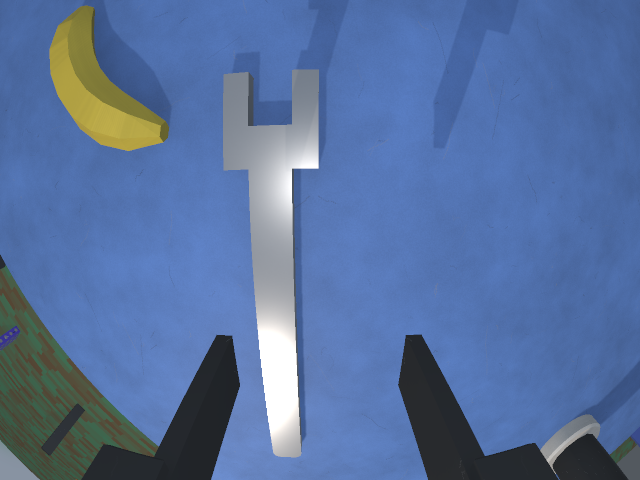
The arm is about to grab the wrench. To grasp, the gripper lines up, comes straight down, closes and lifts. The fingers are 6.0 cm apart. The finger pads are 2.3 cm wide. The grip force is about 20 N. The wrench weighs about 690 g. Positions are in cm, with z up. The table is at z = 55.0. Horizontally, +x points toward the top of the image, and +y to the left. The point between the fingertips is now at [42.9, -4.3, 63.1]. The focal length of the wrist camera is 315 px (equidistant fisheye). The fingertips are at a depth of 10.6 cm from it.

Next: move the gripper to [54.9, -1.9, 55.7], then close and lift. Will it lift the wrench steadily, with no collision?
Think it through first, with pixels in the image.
Open fingertips: [218, 71] and [330, 65]
Their height above the table: 0.7 cm
Way in: clear.
The fingers overlap it by 0.6 cm from their tips.
Width at the pads: 4.8 cm
Once gripped, the pads press on it head-on.
Weight: about 690 g
Center of mass: [275, 292], 11.9 cm horizontally from the middle of where it's gripped
That's more twist than the pads can resist.
Answer: No.

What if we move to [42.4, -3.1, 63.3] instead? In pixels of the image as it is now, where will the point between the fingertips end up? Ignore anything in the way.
[285, 380]

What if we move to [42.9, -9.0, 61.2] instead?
[431, 332]
